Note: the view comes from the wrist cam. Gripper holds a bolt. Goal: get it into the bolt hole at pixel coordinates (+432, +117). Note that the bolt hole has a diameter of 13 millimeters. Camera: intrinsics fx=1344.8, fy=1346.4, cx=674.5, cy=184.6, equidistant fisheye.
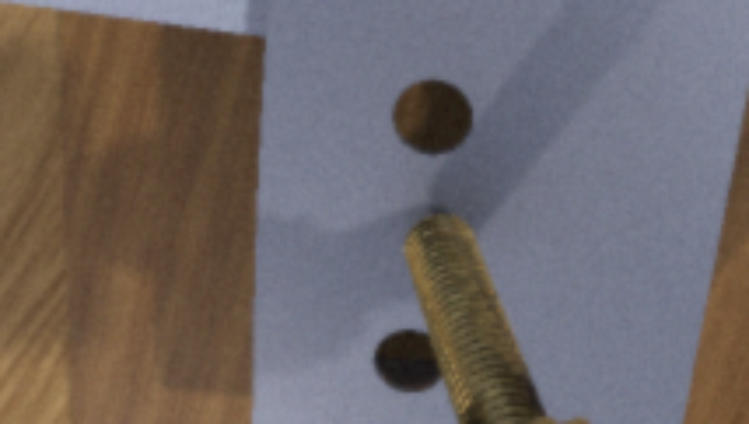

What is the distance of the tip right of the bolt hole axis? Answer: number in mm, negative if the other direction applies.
+2.6
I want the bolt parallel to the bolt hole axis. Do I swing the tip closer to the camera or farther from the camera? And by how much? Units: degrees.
farther, 3°
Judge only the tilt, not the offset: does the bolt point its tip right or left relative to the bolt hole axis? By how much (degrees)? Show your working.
Tip at (438, 243)
30 mm back along its center line: (475, 347)
If it were straight, that would be at (433, 336)
The difference has a component of 43.0 px right
At about 6.91 px/mm, that's 43.0 / 6.91 = 6.2 mm
Its tail end leans asin(6.2 / 30) = 12° that way, so its tip points left
Answer: left, 12°
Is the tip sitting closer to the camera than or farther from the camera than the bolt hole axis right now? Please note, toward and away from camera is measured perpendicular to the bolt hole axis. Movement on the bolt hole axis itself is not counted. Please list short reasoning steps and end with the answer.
Tip at (438, 243), bolt hole at (432, 117)
Gap along the axis ≈ 3.4 mm
Pushed straight in, it lands at (439, 234)
Its miss has a component of 116.2 px farther from the camera
Scale that way ≈ 5.65 px/mm
Offset = 116.2 / 5.65 = 20.6 mm
Answer: farther
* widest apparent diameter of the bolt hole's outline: 80 px
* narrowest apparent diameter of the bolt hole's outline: 75 px
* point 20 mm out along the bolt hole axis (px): (427, 167)
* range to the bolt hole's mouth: 21.6 cm
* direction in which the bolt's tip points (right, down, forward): [-0.32, -0.46, 0.83]
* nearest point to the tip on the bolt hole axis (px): (432, 125)
